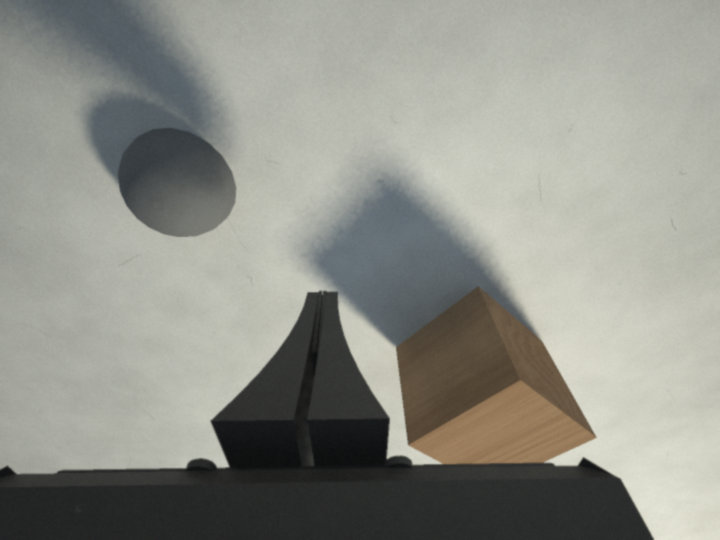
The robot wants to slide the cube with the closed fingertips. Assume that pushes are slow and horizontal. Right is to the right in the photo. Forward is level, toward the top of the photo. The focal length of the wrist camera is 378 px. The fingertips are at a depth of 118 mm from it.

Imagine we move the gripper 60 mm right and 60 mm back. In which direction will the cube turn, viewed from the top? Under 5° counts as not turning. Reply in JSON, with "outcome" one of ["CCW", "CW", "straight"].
{"outcome": "CCW"}

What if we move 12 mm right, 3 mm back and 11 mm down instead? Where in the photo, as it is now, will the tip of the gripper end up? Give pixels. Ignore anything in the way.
(361, 298)

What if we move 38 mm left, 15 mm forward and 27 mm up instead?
(146, 342)

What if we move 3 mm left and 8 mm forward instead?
(313, 290)

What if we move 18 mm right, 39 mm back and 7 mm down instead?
(376, 376)

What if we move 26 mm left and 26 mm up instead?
(215, 381)

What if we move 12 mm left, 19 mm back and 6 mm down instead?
(294, 341)

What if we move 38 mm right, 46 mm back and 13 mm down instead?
(425, 375)
